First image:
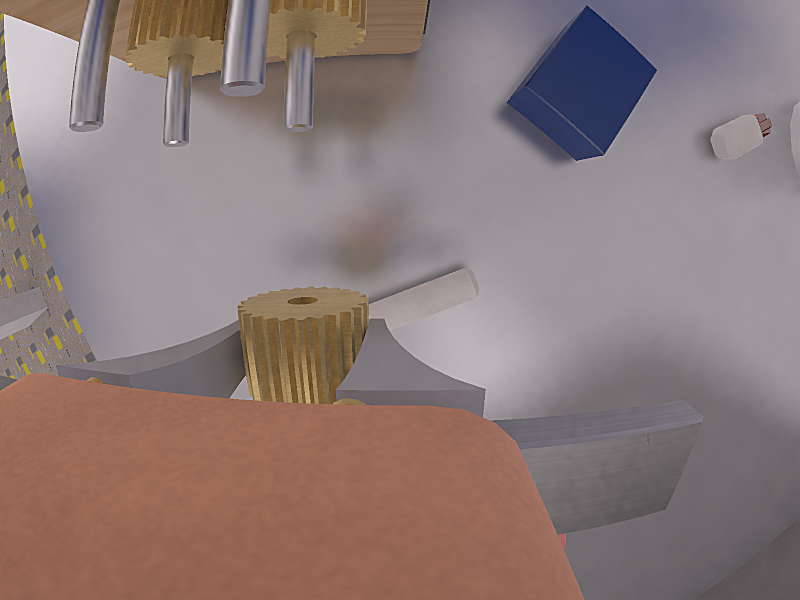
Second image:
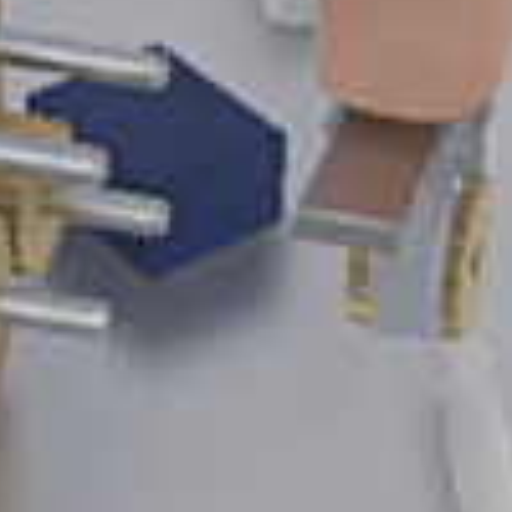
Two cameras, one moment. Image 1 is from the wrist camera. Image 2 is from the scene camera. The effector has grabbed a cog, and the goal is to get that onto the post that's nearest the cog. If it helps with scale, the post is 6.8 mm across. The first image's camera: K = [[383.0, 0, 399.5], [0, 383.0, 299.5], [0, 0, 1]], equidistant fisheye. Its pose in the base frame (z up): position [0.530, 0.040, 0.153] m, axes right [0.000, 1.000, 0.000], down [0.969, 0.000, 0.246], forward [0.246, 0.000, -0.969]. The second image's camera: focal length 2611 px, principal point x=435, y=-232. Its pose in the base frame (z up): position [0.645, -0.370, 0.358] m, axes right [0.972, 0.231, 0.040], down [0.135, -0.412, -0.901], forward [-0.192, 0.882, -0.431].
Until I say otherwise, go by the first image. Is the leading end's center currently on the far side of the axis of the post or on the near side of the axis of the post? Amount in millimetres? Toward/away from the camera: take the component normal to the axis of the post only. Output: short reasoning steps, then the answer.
The first image: leading end at x=302, y=300, post at x=298, y=129
The second image: leading end at x=365, y=240, post at x=164, y=219
Let g be the gap along the axis, d the offset away from the first image's camera, and s the offset to the right in the first image
s ≈ 0.0 mm
In the first image it looks 37.6 mm out along the axis: 0.98 g + 0.2 d = 37.6
In the second image it looks -2.7 mm across the axis (down is positive): 0.93 d - 0.37 s = -2.7
Solving: g = 39.0 mm, d = -2.9 mm
Final answer: 2.9 mm to the near side
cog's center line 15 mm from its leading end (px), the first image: x=307, y=361
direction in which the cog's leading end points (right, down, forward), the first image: [0.00, -0.97, -0.25]
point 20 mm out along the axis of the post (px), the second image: x=266, y=237
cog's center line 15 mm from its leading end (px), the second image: x=444, y=253
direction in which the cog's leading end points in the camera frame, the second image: [-0.97, -0.14, 0.19]
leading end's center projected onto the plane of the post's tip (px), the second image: x=165, y=204
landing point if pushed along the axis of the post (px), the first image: x=298, y=127

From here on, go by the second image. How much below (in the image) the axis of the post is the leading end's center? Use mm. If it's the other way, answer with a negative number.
-2.7

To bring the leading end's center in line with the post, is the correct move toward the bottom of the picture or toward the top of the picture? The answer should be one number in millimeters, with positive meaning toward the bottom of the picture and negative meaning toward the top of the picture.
2.7
